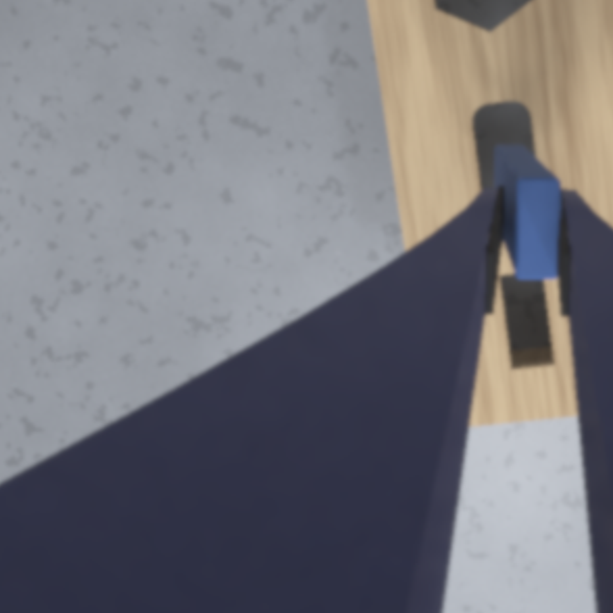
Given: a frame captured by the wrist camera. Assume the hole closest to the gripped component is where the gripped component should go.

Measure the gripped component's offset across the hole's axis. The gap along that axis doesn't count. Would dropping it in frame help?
No

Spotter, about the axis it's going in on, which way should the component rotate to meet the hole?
Counterclockwise

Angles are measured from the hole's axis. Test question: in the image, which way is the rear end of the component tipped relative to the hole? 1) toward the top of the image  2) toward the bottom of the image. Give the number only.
1

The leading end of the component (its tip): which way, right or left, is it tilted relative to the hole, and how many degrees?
Left, 6°

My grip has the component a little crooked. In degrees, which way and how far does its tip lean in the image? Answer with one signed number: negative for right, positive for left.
6°

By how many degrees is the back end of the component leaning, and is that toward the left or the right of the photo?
6°, toward the right.

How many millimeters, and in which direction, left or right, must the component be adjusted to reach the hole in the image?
1 mm, left
